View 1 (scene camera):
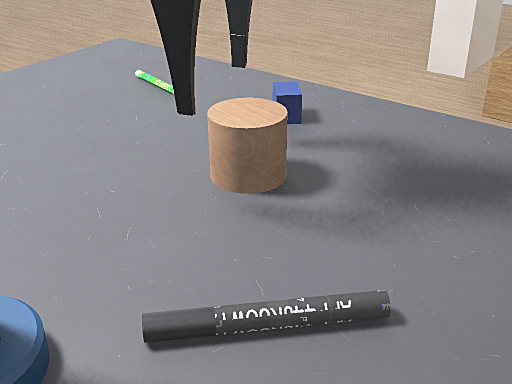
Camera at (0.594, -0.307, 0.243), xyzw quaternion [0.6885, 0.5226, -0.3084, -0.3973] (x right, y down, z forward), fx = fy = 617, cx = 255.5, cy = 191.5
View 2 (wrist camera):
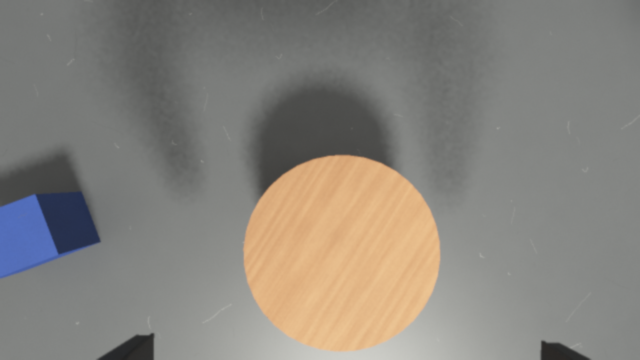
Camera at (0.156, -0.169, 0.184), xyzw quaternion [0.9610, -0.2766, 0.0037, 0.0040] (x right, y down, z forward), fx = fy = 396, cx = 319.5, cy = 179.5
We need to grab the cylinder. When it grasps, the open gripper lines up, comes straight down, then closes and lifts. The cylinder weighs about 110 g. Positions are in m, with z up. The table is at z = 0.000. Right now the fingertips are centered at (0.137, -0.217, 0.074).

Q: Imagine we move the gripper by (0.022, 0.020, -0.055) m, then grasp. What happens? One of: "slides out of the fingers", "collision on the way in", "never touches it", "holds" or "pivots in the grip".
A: holds

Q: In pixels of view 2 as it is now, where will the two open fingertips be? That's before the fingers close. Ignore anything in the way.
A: (227, 226) and (484, 231)
